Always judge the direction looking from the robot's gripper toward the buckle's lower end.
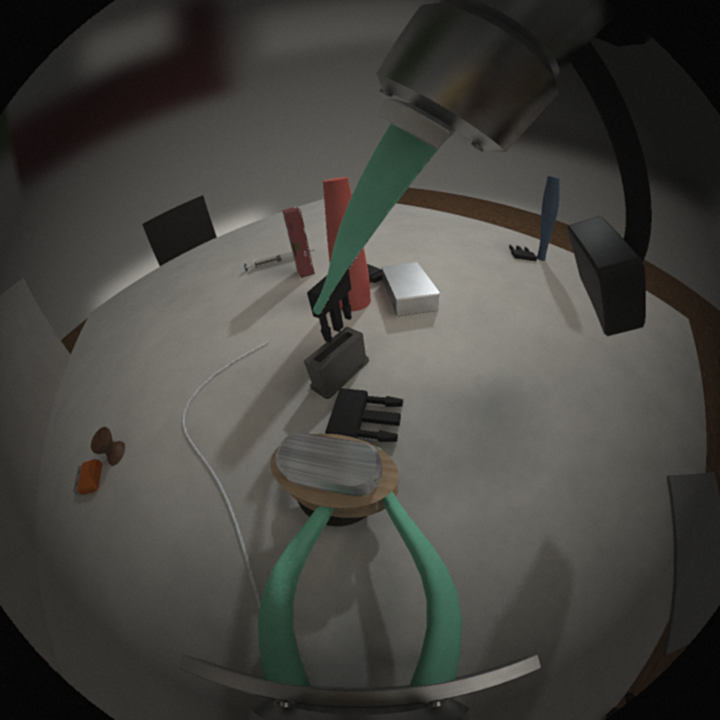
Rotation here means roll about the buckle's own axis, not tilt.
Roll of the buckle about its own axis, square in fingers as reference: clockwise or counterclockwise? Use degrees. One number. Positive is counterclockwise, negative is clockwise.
-11
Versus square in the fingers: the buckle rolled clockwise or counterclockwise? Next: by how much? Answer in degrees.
clockwise, 11 degrees
